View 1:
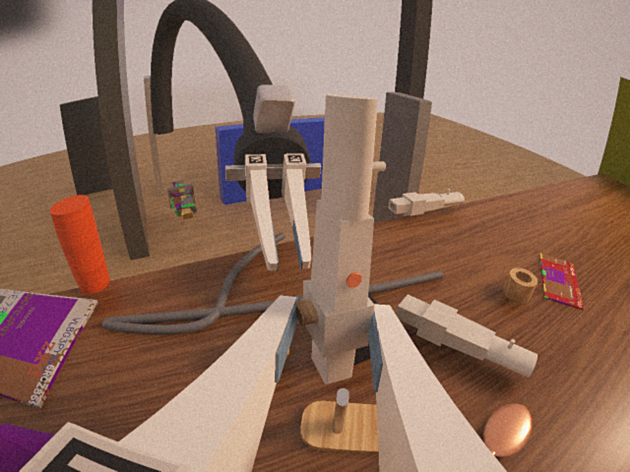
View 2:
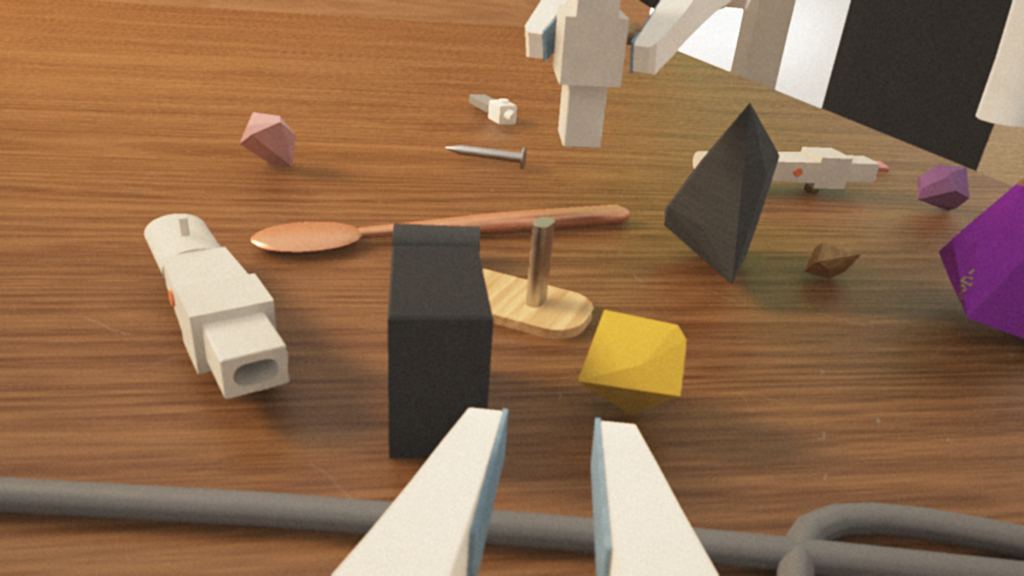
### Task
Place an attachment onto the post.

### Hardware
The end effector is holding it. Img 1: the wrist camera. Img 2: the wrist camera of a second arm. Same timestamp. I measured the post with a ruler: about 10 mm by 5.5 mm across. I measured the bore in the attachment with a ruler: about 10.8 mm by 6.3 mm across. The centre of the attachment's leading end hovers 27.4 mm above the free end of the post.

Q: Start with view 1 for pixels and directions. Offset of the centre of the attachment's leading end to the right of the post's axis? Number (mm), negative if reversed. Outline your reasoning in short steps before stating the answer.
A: Lower end at (331, 367), post at (342, 397)
Gap along the axis ≈ 27.4 mm
Pushed straight on, it lands at (326, 403)
Its miss has a component of 14.9 px to the left
Scale that way ≈ 2.18 px/mm
Offset = 14.9 / 2.18 = 6.8 mm
Answer: -6.8
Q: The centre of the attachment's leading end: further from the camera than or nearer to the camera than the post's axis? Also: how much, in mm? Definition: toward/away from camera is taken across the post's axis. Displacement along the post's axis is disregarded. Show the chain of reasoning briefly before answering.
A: View 1: lower end at (331, 367), post at (342, 397)
View 2: lower end at (578, 139), post at (544, 222)
Let g be the gap along the axis, d the offset away from view 1's camera, and s the offset to the right in view 1
s ≈ -6.8 mm
In view 1 it looks 11.0 mm out along the axis: 0.55 g + 0.83 d + 0.03 s = 11.0
In view 2 it looks 26.2 mm out along the axis: 0.94 g - 0.33 d + 0.14 s = 26.2
Solving: g = 27.3 mm, d = -4.6 mm
Answer: Nearer, 4.6 mm
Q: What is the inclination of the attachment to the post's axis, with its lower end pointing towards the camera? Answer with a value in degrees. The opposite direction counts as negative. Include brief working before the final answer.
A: Lower end at (331, 367)
50 mm back along its center line: (340, 259)
If it were straight, that would be at (341, 266)
The difference has a component of 7.6 px further from the camera
At about 1.83 px/mm, that's 7.6 / 1.83 = 4.2 mm
Its tail end leans asin(4.2 / 50) = 5° that way, so its lower end points nearer to the camera
Answer: 5
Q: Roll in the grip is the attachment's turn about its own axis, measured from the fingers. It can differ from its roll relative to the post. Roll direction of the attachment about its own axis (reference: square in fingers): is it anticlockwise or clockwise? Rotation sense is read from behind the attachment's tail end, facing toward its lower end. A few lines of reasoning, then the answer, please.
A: Across its lower end, its midline runs from (317, 371) to (343, 364)
Square in the fingers, that would run from (317, 366) to (345, 368)
So it's rolled about 27° anticlockwise
Answer: Anticlockwise
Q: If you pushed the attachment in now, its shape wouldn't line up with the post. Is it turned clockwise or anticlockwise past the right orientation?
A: It's turned anticlockwise past it.
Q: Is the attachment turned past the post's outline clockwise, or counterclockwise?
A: counterclockwise
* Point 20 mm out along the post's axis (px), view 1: (347, 371)
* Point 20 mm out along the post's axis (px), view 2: (550, 161)
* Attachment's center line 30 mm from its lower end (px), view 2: (589, 36)
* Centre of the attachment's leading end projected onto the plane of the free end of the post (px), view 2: (569, 222)
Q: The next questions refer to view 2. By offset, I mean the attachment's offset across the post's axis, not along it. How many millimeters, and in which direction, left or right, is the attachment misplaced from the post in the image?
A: 8.1 mm, right
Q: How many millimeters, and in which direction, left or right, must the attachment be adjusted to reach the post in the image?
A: 8.1 mm, left
